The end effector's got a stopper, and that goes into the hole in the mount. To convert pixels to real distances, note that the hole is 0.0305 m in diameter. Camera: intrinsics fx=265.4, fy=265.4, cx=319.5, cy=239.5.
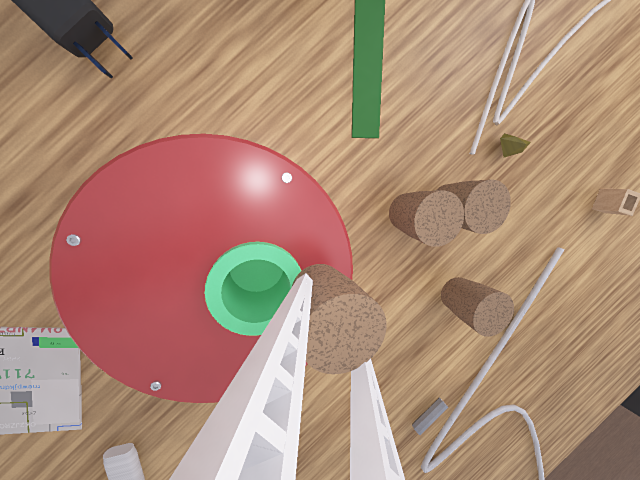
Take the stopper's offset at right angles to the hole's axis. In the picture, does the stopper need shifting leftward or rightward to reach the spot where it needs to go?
It needs shifting leftward.
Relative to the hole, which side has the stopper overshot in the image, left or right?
Right
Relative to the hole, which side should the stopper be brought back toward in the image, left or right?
Left
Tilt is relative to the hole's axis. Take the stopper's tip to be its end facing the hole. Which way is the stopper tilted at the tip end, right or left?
Left
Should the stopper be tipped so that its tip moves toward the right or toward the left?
Its tip should move toward the right.
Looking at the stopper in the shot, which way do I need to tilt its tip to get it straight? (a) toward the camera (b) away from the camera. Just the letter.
b
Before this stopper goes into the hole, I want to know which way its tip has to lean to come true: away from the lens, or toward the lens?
Away from the lens
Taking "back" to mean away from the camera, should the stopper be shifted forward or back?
forward
